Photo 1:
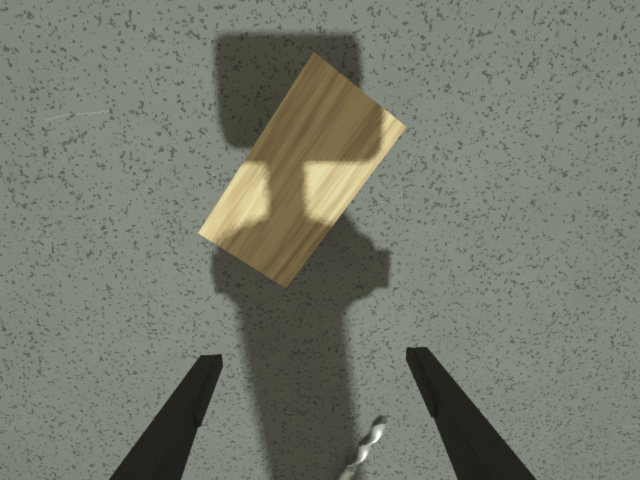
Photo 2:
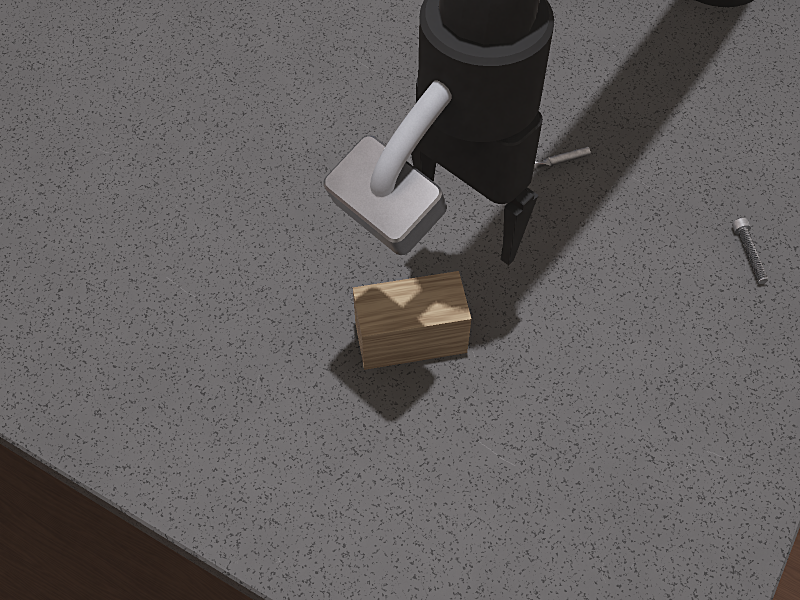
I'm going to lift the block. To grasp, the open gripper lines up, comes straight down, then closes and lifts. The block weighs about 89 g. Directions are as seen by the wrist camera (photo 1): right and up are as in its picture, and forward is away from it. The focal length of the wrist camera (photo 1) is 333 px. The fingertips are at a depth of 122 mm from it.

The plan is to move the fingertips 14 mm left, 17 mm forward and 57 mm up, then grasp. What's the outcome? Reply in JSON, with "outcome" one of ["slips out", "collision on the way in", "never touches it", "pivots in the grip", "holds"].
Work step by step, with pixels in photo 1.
Open fingertips: (201, 208) and (362, 204)
Their height above the table: 35 mm
Way in: clear.
The fingers overlap it by 14 mm from their tips.
Width at the pads: 53 mm
Once gripped, the pads press on it about 25° from head-on.
Weight: about 89 g
Center of mass: (300, 174), 14 mm horizontally from the middle of where it's gripped
The pads can hold that.
Answer: {"outcome": "holds"}

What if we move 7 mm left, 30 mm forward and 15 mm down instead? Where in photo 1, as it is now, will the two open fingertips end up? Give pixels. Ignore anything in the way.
(225, 369) and (372, 363)

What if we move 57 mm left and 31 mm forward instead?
(117, 335) and (264, 330)

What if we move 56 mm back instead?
(138, 463) and (477, 448)

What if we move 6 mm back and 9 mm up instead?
(217, 338) and (410, 331)
